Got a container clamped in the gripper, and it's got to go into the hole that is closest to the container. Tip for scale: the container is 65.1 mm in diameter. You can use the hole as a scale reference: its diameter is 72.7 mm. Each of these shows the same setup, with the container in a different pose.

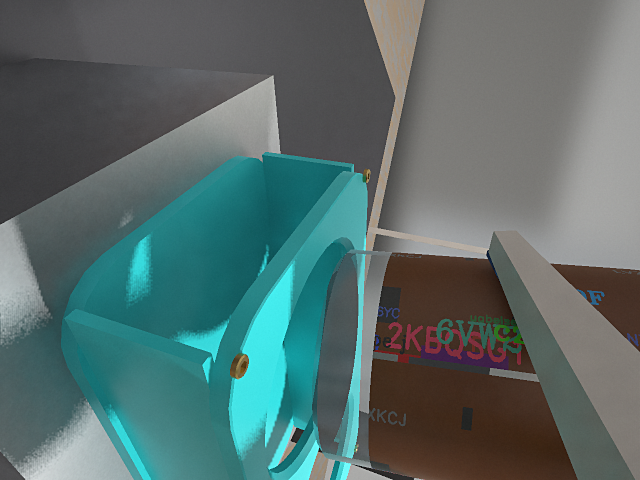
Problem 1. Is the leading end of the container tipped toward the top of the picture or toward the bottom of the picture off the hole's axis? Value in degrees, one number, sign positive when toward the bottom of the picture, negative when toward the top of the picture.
8

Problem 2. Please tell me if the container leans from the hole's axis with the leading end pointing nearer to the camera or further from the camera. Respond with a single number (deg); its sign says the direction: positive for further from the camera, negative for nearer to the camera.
0

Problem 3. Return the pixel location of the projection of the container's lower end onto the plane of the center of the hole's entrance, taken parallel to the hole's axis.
[326, 344]

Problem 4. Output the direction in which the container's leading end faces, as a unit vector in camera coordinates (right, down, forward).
[-0.96, -0.06, 0.28]

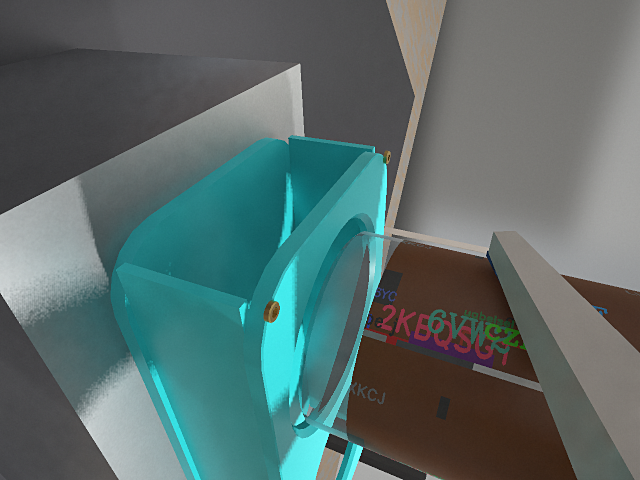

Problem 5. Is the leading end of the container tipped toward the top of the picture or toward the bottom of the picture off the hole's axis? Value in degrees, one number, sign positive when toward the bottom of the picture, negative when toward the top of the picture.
-1

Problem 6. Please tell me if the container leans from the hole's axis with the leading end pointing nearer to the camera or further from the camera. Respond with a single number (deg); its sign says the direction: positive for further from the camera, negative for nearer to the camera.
0

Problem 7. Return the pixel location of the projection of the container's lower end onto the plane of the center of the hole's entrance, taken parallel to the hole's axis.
[338, 323]

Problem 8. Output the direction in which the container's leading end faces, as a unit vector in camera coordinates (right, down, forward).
[-0.91, -0.22, 0.36]

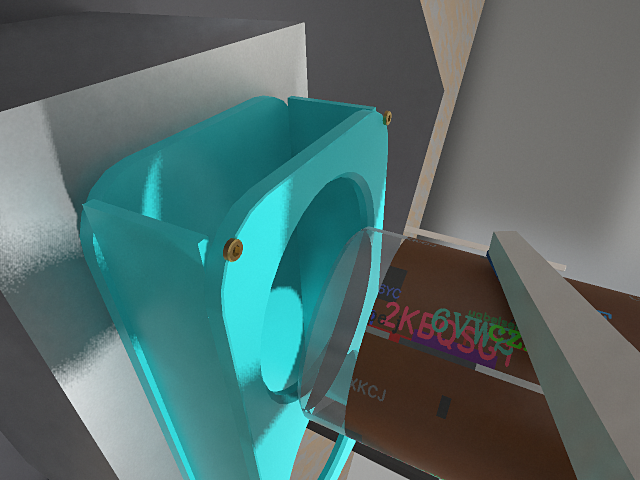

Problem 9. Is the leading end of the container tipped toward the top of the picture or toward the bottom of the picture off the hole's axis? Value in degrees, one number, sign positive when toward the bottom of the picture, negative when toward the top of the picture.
1

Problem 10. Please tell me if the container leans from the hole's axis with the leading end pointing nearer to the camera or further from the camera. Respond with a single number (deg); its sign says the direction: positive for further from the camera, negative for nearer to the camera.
-4

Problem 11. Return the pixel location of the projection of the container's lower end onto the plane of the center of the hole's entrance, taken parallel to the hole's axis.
[327, 314]

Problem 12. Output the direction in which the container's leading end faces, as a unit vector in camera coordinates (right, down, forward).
[-0.90, -0.26, 0.34]

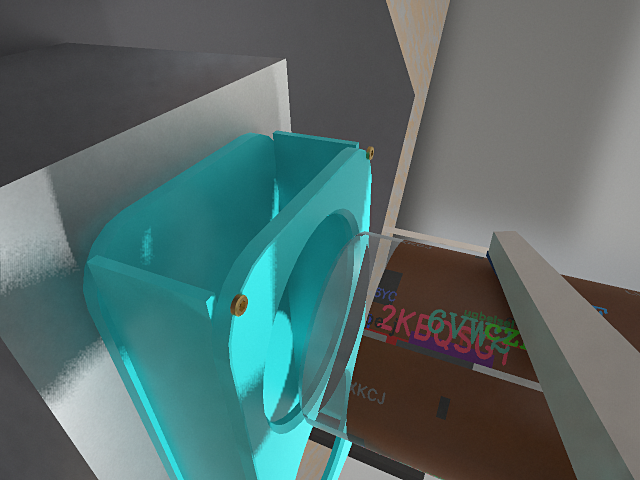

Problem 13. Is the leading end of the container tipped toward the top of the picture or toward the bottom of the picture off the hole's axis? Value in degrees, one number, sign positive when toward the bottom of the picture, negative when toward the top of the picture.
0

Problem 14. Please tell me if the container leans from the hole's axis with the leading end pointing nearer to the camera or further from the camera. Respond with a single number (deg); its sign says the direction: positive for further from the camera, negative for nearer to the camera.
0

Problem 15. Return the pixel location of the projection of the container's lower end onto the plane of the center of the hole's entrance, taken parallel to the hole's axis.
[322, 318]

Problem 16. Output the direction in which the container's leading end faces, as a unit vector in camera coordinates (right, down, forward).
[-0.91, -0.22, 0.36]

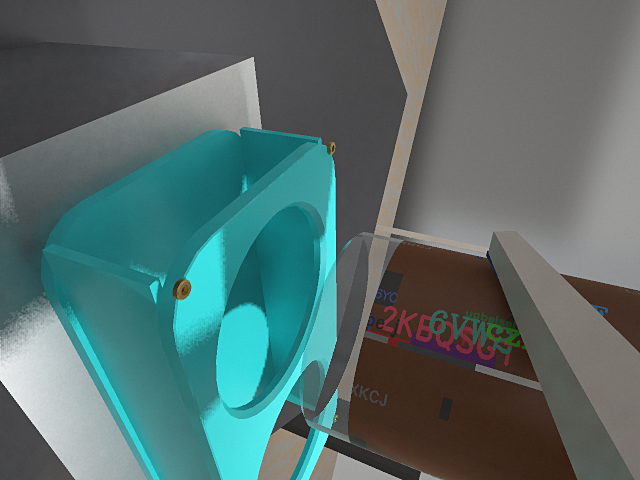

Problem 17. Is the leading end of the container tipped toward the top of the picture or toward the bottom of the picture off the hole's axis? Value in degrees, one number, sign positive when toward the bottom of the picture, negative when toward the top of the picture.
0

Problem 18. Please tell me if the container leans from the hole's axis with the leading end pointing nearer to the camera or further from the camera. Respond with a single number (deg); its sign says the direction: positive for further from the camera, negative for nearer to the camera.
0

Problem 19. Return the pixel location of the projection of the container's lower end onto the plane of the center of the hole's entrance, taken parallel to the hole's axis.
[283, 308]

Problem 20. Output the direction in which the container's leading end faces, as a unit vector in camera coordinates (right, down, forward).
[-0.91, -0.21, 0.34]
